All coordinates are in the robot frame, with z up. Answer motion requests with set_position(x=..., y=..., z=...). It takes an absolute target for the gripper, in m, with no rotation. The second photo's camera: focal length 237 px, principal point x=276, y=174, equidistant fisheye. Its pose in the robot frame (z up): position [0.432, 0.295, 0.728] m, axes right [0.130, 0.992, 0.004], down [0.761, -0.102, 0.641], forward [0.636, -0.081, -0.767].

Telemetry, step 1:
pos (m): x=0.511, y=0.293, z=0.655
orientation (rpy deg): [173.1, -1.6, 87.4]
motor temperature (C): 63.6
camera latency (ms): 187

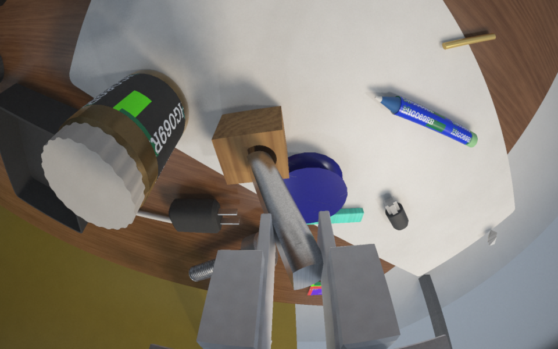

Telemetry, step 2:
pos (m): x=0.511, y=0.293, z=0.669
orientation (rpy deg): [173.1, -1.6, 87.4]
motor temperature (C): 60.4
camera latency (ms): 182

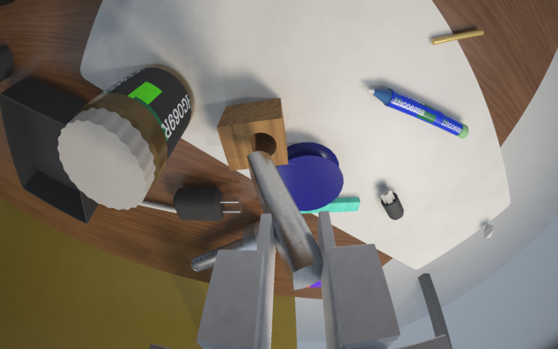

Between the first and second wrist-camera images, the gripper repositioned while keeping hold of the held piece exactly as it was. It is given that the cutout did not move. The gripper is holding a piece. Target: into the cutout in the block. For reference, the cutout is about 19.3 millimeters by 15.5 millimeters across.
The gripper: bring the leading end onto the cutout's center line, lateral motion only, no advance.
set_position(x=0.510, y=0.294, z=0.669)
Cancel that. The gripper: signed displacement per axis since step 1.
x=0.000, y=0.000, z=0.014
